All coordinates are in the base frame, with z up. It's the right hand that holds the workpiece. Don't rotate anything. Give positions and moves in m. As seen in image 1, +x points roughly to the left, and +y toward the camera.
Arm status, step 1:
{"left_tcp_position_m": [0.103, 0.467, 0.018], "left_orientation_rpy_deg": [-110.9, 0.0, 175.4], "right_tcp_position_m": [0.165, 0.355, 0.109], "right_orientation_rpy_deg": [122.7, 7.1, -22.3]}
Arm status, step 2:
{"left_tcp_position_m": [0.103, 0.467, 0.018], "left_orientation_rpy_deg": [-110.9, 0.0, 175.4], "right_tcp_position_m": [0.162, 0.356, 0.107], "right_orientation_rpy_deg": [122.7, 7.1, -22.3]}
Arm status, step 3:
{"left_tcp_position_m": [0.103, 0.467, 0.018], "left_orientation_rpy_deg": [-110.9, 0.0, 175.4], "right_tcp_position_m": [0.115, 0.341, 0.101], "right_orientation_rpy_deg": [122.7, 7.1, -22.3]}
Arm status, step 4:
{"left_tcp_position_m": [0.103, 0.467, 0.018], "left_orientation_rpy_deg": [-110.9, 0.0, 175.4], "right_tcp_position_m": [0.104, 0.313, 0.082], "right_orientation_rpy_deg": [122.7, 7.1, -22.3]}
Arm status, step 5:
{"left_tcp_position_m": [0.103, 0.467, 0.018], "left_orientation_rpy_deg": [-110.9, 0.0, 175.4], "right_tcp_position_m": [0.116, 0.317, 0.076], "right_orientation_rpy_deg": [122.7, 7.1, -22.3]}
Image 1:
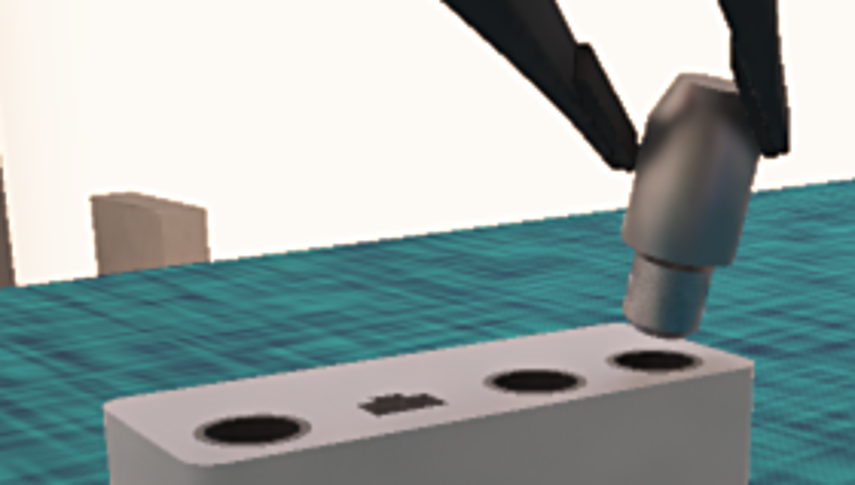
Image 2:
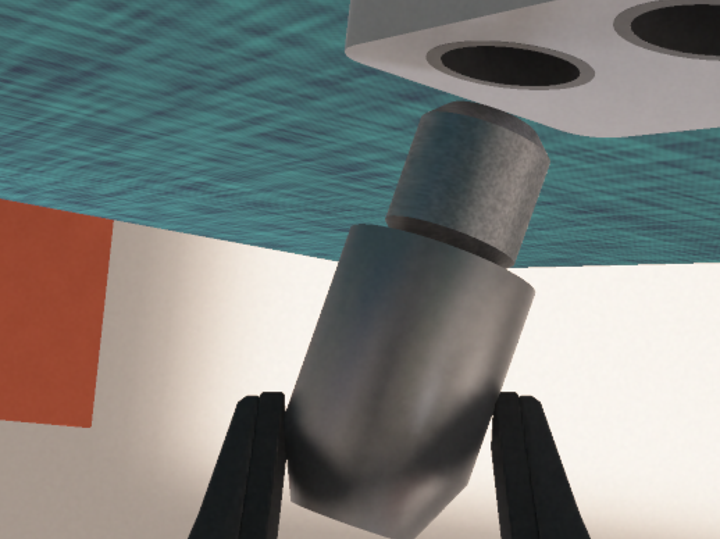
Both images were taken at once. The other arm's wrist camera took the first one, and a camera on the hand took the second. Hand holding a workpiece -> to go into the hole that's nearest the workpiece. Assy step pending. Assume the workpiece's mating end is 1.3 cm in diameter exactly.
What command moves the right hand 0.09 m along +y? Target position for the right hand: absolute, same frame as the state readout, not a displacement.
[0.116, 0.407, 0.076]

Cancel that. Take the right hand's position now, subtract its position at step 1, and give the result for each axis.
[-0.049, -0.038, -0.033]
